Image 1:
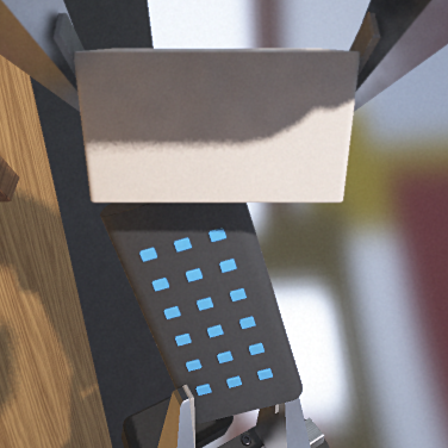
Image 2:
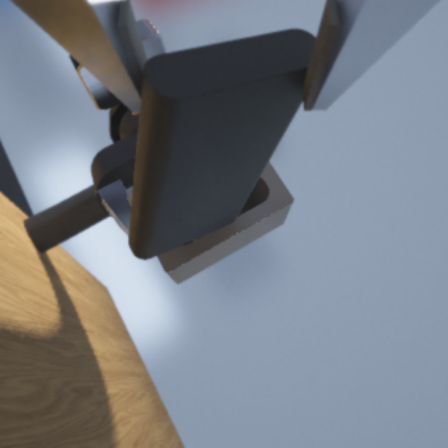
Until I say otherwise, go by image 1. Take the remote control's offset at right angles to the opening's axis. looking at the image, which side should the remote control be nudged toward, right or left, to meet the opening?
right

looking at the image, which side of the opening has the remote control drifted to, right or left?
left

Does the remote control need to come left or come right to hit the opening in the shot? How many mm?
Right, 17 mm

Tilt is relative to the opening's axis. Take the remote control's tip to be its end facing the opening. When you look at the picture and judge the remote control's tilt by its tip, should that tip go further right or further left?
The tip should go further right.

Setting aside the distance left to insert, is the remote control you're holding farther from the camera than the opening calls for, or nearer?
Farther

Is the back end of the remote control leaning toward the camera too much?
Yes

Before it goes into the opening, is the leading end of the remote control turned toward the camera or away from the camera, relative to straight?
away
